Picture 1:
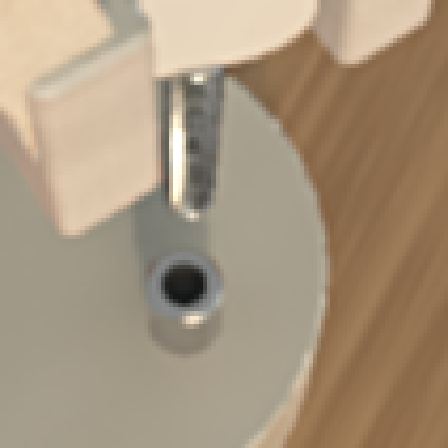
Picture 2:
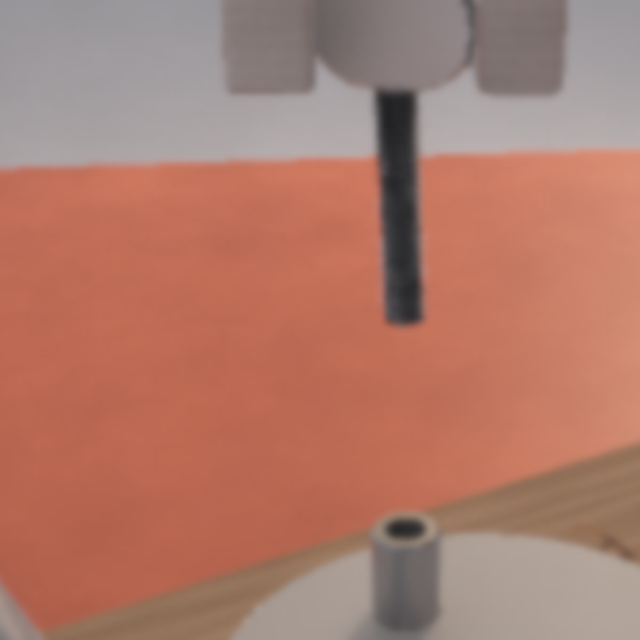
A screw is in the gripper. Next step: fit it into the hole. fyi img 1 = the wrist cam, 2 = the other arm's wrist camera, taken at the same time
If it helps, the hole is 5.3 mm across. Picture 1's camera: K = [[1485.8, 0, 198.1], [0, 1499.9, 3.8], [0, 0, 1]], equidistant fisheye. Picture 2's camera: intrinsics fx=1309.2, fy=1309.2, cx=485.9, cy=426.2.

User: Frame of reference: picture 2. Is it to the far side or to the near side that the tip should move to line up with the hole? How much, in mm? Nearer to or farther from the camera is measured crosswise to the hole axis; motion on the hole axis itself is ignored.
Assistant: 1.2 mm to the near side
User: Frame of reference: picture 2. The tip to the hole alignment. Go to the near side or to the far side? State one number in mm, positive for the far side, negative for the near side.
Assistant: -1.2
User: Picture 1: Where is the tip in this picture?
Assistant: (188, 194)
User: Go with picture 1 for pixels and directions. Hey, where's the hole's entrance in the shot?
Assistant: (184, 284)
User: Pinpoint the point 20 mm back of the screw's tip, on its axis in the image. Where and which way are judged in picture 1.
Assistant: (193, 92)
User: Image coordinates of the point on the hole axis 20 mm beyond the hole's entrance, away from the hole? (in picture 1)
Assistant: (182, 215)
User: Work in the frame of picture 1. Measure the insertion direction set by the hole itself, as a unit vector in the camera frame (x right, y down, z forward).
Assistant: [0.00, 0.51, 0.86]
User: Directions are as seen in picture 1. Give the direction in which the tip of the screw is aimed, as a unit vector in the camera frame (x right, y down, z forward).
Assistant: [-0.03, 0.52, 0.85]
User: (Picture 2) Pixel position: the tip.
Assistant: (404, 319)
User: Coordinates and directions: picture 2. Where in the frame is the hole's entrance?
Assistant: (405, 529)
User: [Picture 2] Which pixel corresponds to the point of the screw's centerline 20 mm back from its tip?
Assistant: (397, 148)
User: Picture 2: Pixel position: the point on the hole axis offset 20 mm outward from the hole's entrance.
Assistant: (405, 384)
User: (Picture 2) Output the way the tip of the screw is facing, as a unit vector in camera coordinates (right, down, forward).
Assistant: [0.01, 0.88, 0.48]
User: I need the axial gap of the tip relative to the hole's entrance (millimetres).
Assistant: 27.7
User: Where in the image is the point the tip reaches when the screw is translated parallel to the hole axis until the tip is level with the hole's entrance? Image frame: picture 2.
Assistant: (405, 523)
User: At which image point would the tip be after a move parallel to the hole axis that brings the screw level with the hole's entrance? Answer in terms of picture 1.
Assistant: (189, 293)
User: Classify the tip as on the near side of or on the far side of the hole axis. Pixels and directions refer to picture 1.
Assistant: Near side
